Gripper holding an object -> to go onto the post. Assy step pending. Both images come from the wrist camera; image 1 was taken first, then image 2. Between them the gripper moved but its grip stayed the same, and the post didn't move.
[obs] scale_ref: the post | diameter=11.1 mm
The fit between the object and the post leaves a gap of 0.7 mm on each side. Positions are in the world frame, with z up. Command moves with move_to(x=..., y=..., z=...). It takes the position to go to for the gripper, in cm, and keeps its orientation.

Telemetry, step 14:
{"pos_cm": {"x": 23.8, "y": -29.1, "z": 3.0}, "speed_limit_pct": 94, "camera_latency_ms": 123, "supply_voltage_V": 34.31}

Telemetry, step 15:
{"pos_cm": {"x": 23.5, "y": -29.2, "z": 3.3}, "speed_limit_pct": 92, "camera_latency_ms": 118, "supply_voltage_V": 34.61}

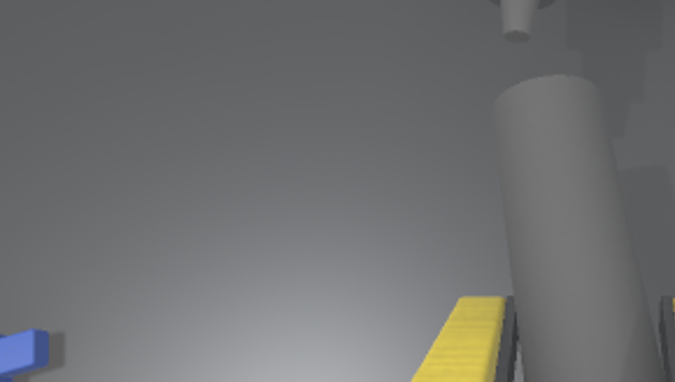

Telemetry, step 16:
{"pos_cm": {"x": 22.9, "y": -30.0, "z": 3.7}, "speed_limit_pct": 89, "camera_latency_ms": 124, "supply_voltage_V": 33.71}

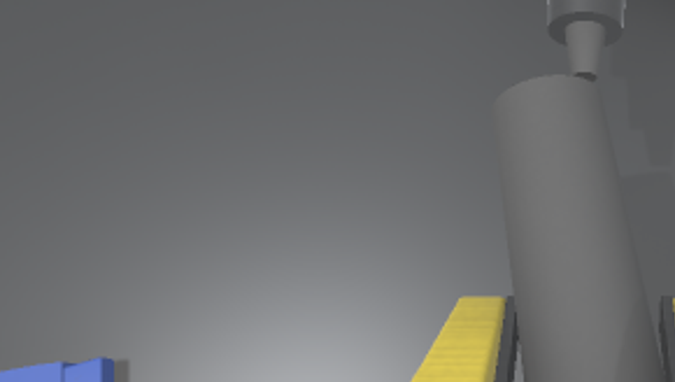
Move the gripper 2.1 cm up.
move_to(x=22.9, y=-30.0, z=5.8)
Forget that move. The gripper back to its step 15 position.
move_to(x=23.5, y=-29.2, z=3.3)
